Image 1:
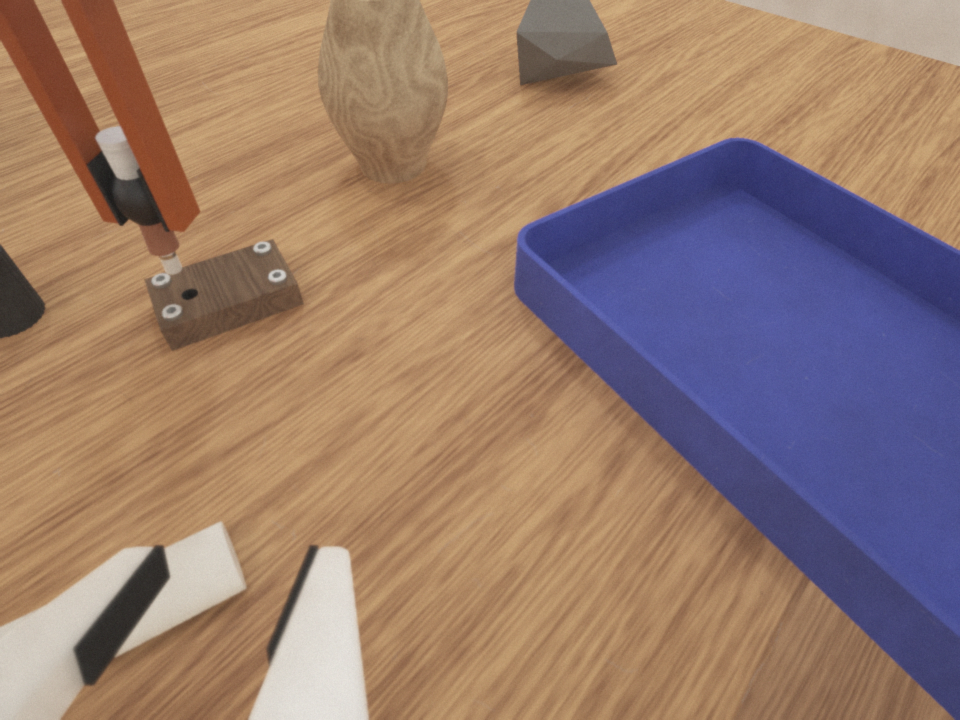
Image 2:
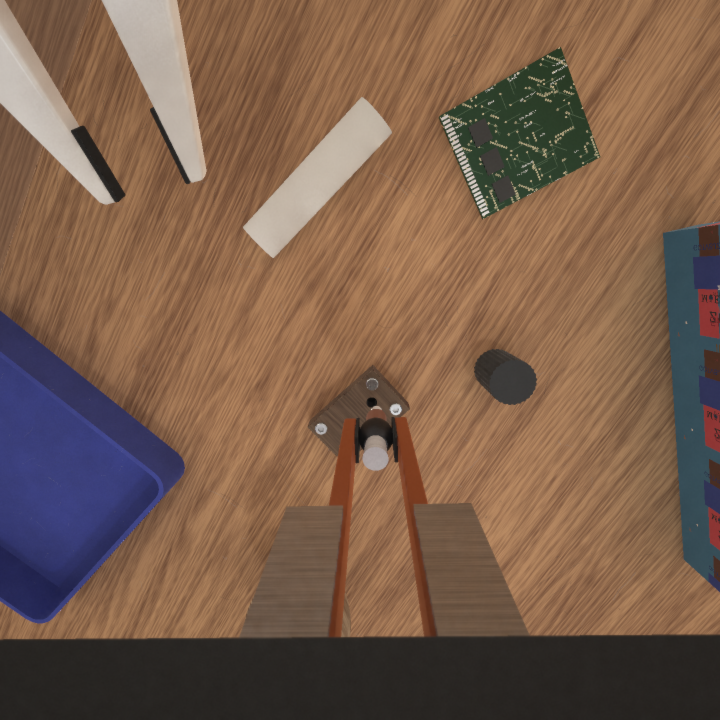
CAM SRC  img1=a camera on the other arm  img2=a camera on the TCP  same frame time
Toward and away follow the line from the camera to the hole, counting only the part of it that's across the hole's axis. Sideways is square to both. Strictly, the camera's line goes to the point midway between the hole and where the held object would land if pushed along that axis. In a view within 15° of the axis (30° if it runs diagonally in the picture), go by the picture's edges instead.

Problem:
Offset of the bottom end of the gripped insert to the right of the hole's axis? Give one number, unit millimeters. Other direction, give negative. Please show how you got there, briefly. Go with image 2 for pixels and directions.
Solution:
Leading end at (376,410), hole at (371,402)
Gap along the axis ≈ 10.3 mm
Pushed straight in, it lands at (376,404)
Its miss has a component of 4.4 px to the right
Scale that way ≈ 1.88 px/mm
Offset = 4.4 / 1.88 = 2.3 mm
Answer: 2.3

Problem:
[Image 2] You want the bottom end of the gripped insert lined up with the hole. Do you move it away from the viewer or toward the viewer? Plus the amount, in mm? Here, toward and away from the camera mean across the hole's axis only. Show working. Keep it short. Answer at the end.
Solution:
Image 2: leading end at (376,410), hole at (371,402)
Image 1: leading end at (174,269), hole at (189,294)
Let g be the gap along the axis, d the offset away from image 2's camera, and s the offset to the right in image 2
s ≈ 2.4 mm
In image 2 it looks 4.2 mm out along the axis: 0.32 g + 0.95 d - 0.02 s = 4.2
In image 1 it looks 9.5 mm out along the axis: 0.78 g + 0.45 d + 0.43 s = 9.5
Solving: g = 10.3 mm, d = 1.0 mm
Answer: 1.0 mm toward
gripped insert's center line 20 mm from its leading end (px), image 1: (152,220)
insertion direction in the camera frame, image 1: [-0.01, 0.65, 0.76]
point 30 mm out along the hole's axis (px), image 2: (371,423)
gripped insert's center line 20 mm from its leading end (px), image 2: (376,427)
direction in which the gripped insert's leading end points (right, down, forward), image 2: [0.05, -0.24, 0.97]
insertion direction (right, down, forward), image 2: [0.03, -0.22, 0.98]
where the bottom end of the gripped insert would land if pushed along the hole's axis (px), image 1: (184,291)
